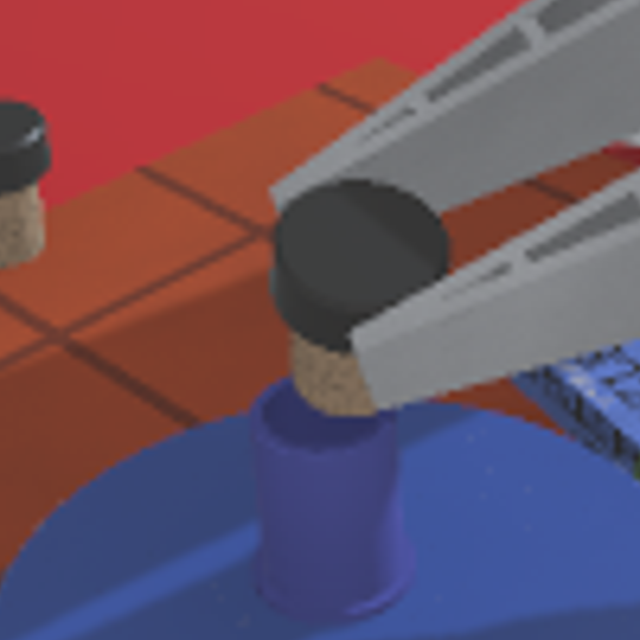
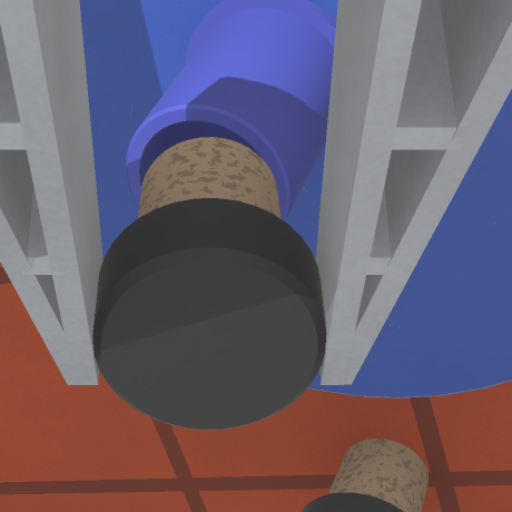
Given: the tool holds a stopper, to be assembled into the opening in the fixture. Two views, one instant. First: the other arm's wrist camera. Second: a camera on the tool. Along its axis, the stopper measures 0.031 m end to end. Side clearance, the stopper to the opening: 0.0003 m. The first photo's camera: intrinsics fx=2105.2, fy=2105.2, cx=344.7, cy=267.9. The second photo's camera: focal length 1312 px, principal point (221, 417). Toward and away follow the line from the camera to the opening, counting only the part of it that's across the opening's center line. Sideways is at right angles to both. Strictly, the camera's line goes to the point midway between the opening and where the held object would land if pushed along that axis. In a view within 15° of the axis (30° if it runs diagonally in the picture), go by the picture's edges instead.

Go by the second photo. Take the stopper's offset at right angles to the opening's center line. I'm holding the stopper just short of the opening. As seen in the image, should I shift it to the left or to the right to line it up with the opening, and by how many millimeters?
To the left, 1.2 mm

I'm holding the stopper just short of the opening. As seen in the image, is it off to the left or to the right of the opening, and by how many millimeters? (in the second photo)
To the right, 1.2 mm

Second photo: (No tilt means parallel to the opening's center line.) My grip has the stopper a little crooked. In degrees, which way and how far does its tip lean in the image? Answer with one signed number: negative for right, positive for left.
17°

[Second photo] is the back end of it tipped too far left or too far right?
right

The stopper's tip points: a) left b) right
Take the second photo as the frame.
a

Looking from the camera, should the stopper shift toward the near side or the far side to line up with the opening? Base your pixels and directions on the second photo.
Far side

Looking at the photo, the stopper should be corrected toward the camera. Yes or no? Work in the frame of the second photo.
No
